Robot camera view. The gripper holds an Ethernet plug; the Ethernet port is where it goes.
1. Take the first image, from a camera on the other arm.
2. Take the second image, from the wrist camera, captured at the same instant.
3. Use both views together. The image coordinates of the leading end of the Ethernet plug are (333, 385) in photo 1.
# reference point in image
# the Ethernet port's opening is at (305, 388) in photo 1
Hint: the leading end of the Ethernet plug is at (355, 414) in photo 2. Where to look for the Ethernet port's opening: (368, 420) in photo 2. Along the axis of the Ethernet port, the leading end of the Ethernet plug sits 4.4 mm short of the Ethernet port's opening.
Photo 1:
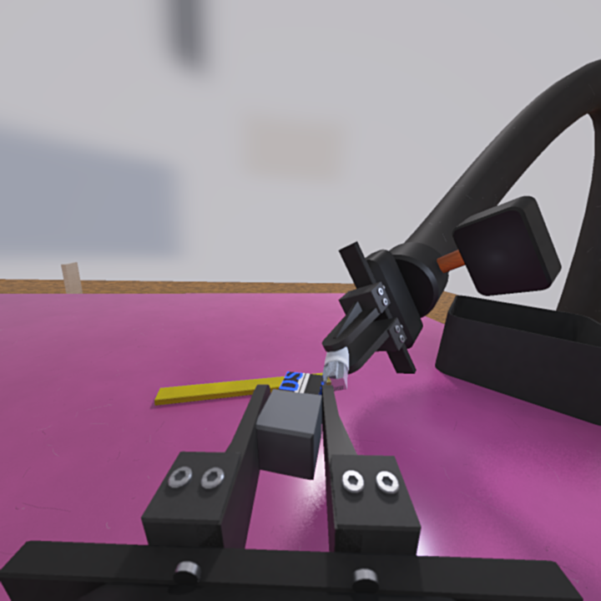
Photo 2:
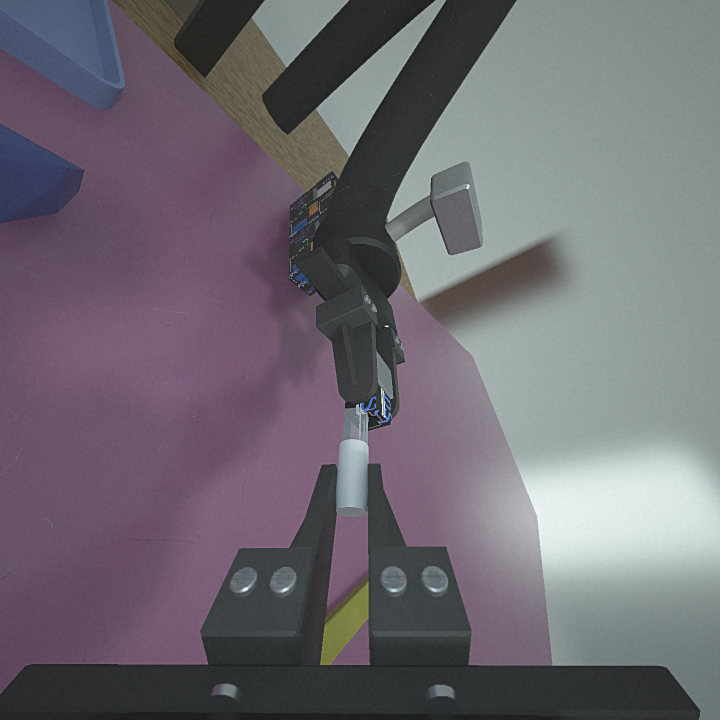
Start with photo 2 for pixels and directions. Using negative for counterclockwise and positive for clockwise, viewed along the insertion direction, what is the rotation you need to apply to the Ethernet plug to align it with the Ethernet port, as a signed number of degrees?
-17°
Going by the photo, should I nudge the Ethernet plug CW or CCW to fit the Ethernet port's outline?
Nudge it 17° CCW.
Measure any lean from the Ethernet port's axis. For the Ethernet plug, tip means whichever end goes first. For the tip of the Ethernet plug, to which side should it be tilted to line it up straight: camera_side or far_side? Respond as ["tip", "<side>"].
["tip", "far_side"]
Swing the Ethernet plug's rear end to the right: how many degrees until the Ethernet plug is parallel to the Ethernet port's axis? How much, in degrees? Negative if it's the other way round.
1
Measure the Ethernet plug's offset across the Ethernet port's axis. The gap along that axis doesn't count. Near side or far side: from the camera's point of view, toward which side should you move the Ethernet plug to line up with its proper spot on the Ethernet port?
Far side
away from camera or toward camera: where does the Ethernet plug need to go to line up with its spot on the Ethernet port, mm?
away from camera, 11.9 mm
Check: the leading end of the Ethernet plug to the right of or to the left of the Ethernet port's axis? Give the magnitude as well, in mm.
6.3 mm left
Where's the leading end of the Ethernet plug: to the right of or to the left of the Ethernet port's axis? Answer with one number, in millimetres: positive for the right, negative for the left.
-6.3
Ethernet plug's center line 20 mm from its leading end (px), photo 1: (336, 365)
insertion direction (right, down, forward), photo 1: [-0.22, 0.27, -0.94]
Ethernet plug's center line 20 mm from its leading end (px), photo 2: (353, 457)
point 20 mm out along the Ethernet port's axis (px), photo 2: (369, 459)
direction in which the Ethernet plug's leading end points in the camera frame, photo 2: [0.02, -0.74, 0.67]
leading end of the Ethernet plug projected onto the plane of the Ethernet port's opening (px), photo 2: (355, 406)
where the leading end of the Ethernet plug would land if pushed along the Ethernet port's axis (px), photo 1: (333, 391)
